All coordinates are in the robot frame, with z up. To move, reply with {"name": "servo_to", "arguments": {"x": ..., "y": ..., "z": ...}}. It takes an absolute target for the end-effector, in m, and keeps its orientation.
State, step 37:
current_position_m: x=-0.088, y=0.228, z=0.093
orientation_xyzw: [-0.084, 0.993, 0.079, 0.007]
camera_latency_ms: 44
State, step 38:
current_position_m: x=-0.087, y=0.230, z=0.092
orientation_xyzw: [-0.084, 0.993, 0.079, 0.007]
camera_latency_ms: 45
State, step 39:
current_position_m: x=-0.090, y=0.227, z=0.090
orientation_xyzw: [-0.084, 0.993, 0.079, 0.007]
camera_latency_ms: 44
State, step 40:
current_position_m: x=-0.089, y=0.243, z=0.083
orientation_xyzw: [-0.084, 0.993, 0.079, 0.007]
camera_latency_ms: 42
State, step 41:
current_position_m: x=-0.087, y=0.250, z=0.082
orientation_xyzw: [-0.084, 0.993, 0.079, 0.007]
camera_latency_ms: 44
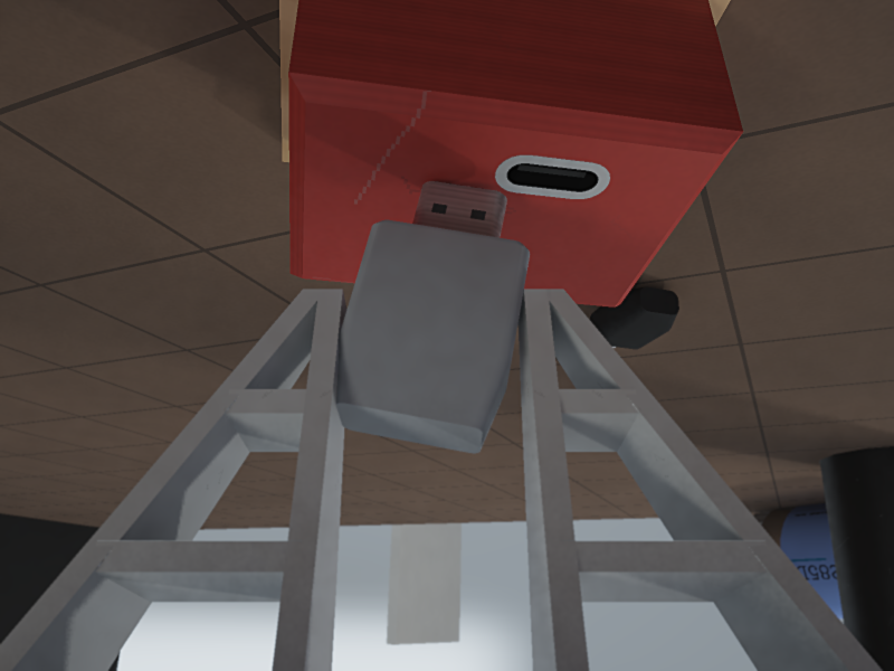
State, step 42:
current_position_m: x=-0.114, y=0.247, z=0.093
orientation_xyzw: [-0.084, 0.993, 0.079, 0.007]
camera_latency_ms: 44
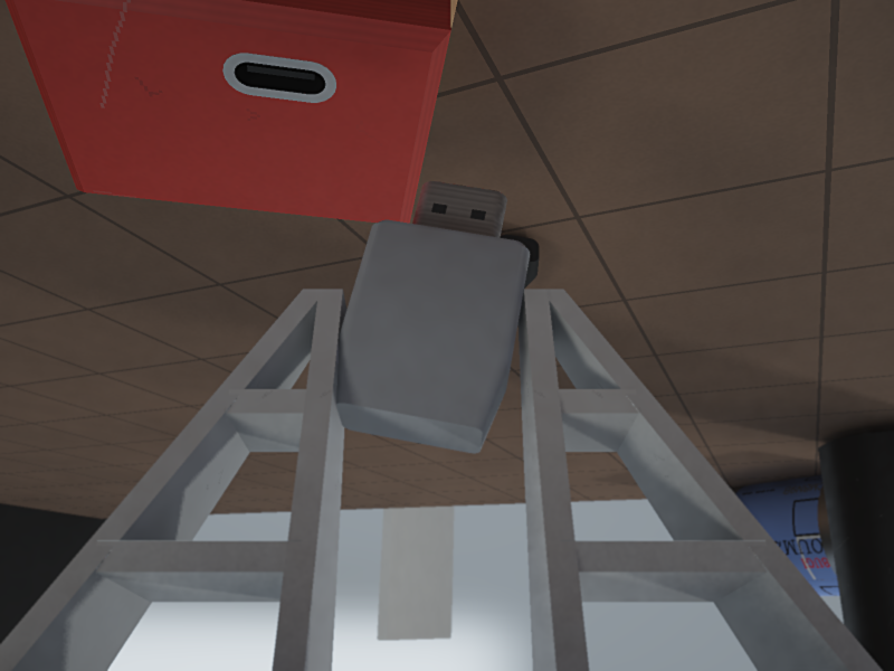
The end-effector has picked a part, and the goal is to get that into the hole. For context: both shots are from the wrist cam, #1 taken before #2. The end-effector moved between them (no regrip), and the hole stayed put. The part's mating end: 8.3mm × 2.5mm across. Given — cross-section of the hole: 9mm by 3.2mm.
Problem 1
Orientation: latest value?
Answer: [-0.084, 0.993, 0.079, 0.007]
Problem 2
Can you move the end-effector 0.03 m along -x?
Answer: {"name": "servo_to", "arguments": {"x": -0.144, "y": 0.247, "z": 0.093}}
